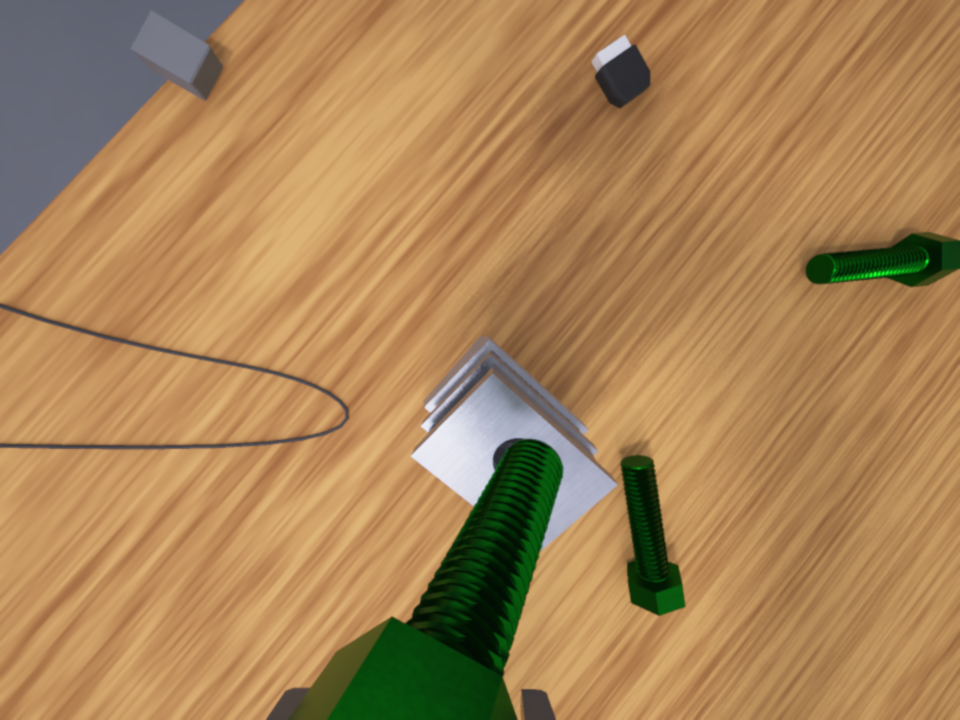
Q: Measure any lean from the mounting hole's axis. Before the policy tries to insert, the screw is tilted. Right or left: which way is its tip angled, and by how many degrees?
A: Right, 20 degrees

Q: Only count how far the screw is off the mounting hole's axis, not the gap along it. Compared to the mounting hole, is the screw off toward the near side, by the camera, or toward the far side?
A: Toward the near side, 15.2 mm.

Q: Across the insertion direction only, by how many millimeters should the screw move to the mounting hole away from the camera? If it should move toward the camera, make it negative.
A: +15.2 mm

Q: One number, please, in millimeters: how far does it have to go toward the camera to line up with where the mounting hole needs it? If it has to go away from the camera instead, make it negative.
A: -15.2 mm

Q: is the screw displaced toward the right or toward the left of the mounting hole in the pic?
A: toward the right

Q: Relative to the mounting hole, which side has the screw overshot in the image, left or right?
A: Right
